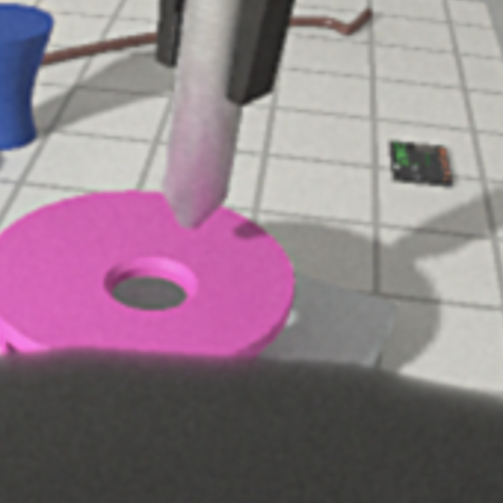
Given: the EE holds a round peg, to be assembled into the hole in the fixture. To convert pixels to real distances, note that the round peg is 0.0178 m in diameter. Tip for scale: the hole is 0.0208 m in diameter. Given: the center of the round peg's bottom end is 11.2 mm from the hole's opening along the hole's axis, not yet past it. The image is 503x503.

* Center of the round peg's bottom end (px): (189,221)
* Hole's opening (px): (150,283)
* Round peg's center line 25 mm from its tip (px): (201,143)
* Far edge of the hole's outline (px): (152,261)
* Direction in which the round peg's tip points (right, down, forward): [-0.08, 0.82, 0.56]
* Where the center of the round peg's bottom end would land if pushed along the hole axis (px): (187,256)

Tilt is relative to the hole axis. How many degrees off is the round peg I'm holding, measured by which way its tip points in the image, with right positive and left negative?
-4.4°

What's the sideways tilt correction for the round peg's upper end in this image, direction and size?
Left, 4.4°

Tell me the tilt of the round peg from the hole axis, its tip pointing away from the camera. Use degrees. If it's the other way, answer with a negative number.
3.9

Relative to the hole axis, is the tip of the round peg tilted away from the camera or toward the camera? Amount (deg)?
Away, 3.9°

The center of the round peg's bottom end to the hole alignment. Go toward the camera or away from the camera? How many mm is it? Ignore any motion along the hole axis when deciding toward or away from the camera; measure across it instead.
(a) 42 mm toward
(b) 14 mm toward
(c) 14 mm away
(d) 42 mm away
b
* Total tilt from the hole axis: 5.9°
